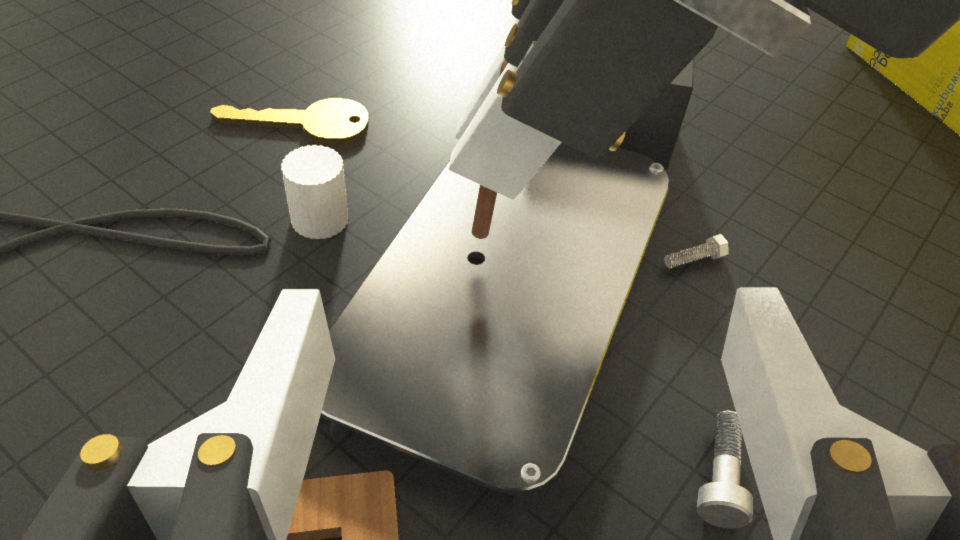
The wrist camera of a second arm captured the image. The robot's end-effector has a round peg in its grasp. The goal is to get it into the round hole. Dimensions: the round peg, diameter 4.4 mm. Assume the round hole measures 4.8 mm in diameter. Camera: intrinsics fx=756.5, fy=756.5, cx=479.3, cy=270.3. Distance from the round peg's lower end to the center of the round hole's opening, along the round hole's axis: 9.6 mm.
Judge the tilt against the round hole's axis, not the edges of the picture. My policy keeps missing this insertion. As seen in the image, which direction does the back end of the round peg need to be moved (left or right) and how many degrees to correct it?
Left, 4 degrees

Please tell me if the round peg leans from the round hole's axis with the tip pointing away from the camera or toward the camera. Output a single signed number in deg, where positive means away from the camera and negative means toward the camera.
+3

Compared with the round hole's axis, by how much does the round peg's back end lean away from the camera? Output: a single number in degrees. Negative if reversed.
-3

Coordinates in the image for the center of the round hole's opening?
(476, 258)

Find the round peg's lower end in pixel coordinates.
(480, 232)

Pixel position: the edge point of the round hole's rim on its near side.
(475, 264)

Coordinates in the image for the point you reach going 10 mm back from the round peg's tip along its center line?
(485, 205)

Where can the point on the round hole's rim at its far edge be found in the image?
(476, 251)

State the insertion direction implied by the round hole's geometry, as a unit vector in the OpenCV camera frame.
[-0.06, 0.66, 0.75]

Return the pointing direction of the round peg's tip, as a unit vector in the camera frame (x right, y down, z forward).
[-0.13, 0.62, 0.77]

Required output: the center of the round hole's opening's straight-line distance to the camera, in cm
19.8 cm

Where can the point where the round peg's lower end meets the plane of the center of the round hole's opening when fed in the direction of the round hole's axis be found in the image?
(478, 257)
